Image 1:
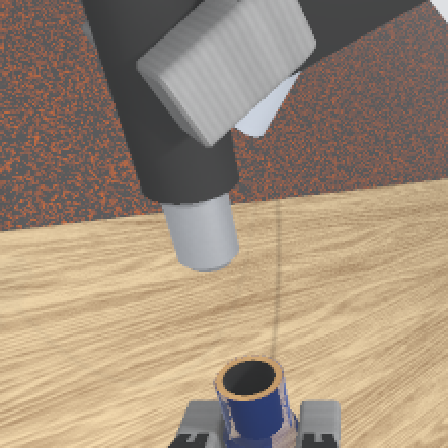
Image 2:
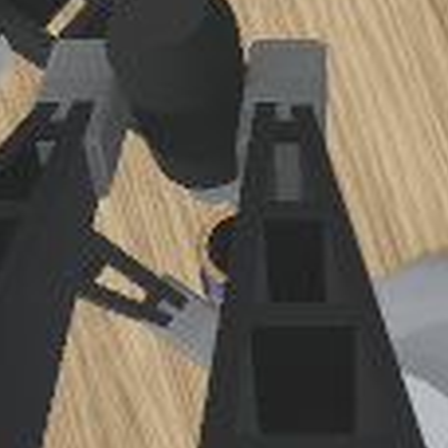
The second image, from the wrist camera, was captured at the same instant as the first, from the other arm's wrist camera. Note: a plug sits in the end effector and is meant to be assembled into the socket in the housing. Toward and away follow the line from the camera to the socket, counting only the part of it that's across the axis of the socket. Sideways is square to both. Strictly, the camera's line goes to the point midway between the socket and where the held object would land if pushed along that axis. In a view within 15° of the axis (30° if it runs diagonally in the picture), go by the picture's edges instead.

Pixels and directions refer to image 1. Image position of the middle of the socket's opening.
[249, 377]

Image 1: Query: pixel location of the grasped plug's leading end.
[210, 260]

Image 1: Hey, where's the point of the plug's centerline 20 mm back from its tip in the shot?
[181, 143]

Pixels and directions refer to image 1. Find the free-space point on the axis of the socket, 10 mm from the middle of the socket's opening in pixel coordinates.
[240, 341]

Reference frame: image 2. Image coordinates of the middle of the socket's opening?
[239, 245]

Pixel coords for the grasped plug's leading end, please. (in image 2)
[217, 173]

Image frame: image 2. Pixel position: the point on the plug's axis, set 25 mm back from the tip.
[195, 106]

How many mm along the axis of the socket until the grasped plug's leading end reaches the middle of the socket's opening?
29.9 mm

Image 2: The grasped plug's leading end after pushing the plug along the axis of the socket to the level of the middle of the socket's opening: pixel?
[237, 233]

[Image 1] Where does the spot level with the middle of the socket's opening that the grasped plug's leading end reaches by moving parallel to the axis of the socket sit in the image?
[241, 382]

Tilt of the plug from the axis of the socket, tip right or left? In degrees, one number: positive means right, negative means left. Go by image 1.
0.0

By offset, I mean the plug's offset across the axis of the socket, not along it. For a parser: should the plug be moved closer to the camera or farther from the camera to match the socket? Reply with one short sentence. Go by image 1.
It should be moved farther from the camera.

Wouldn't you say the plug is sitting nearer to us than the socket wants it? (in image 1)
Yes

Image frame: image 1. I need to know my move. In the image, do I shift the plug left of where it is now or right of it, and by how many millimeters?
Right of it, 1.9 mm

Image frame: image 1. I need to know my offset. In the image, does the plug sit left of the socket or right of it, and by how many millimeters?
Left of it, 1.9 mm
